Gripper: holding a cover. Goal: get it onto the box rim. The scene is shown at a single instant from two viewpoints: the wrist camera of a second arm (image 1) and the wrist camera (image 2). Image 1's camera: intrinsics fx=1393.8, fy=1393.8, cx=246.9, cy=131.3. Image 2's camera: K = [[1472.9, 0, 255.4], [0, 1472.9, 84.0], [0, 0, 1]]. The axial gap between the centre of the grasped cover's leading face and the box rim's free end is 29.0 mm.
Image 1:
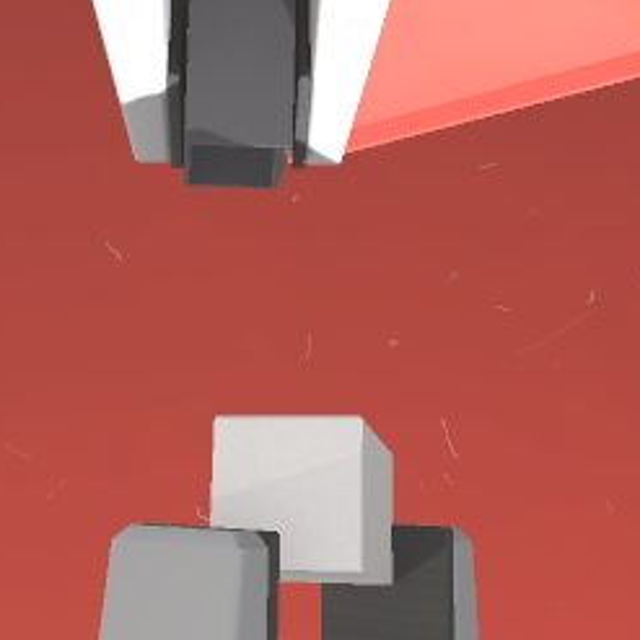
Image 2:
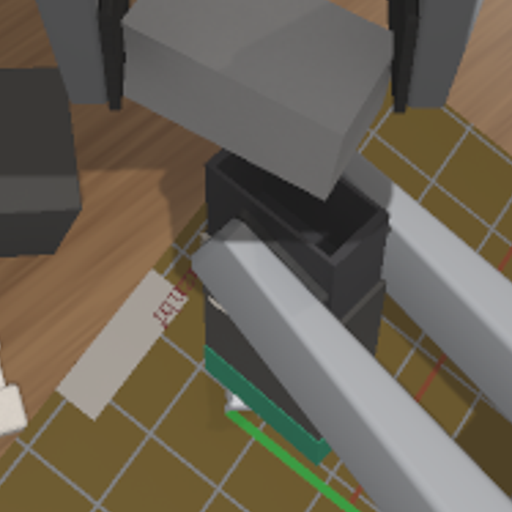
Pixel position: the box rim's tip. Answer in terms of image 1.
x=233, y=167
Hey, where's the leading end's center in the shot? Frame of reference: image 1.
x=310, y=434
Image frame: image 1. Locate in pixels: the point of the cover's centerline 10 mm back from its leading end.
x=308, y=531
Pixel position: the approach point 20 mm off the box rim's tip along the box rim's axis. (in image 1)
x=227, y=347
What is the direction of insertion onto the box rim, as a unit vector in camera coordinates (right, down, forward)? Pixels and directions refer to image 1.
[0.03, -0.97, 0.23]
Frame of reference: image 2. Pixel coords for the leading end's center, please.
x=250, y=101
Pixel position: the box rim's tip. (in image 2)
x=296, y=188
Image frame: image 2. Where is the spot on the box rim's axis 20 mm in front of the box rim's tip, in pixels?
x=300, y=100
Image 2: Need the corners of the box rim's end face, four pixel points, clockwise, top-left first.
x=204, y=163, x=260, y=114, x=390, y=213, x=335, y=267
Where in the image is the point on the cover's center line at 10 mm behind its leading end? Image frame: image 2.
x=258, y=53
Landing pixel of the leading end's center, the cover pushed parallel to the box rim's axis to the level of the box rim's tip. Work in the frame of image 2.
x=250, y=230
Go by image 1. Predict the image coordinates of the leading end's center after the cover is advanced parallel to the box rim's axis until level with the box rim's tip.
x=315, y=170
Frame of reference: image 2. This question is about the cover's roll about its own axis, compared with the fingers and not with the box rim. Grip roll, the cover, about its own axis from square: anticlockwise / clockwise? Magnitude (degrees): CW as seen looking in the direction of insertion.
28° clockwise
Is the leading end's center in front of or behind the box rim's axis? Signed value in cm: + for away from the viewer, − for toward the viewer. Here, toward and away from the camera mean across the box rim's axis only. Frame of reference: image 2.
-0.7
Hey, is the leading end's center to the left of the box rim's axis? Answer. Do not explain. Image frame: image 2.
yes
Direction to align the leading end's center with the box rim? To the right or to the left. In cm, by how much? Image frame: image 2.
0.6 cm right
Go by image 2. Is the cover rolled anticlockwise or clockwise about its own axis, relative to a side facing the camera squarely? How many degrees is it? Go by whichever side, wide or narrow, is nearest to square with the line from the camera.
20° clockwise
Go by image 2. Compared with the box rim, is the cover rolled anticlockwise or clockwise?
anticlockwise
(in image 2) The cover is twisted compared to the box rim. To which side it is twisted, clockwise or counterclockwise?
Counterclockwise
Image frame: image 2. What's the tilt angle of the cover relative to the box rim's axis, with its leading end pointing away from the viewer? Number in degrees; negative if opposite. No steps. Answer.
4
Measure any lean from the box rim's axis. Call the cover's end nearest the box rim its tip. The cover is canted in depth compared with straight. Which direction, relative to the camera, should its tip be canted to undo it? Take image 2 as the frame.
Toward the camera
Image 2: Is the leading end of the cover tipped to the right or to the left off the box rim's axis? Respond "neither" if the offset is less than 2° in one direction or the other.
left
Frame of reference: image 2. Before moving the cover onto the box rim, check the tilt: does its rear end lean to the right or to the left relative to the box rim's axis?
right
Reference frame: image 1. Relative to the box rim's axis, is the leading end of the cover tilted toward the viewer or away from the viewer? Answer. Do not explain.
away
